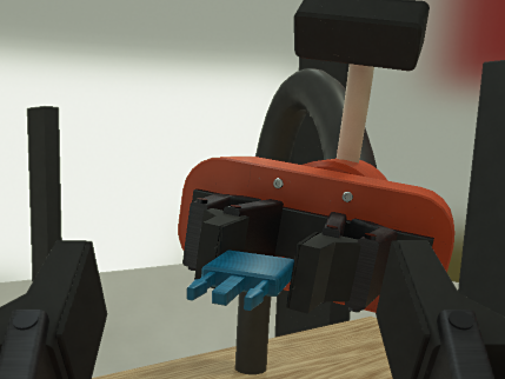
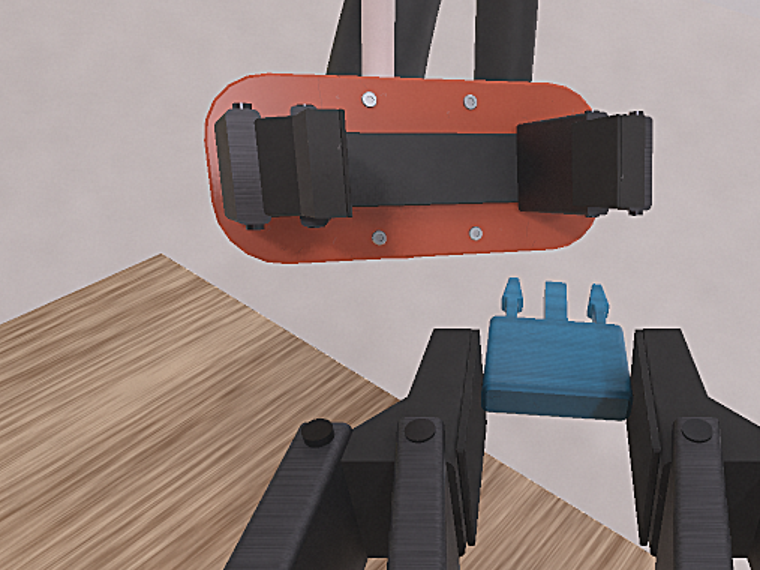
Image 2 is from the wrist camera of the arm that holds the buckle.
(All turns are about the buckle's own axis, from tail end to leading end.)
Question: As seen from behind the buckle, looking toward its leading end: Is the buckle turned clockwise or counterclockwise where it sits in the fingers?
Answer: Clockwise

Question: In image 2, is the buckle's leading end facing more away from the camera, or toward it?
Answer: Away

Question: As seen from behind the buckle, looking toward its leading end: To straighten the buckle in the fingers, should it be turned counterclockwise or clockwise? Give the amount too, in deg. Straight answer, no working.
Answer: Counterclockwise, 5°
